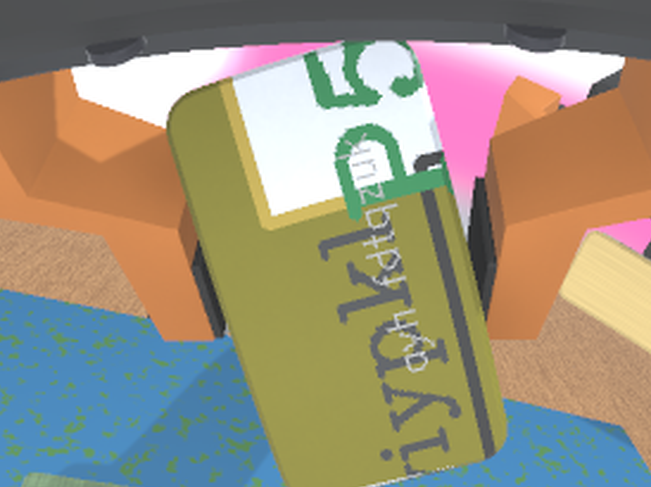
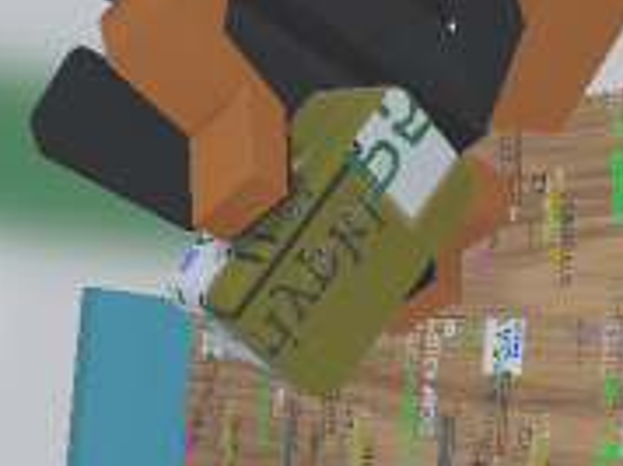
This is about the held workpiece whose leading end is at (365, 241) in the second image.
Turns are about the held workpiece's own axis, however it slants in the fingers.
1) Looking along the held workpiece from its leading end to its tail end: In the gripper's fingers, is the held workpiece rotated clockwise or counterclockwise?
clockwise
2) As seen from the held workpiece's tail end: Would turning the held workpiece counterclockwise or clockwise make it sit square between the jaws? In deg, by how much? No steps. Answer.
clockwise, 15 degrees
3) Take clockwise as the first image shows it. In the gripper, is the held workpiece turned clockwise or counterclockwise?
counterclockwise
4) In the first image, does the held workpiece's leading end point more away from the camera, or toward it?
away
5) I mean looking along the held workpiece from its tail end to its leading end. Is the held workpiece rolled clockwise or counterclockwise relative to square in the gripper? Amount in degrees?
counterclockwise, 15 degrees
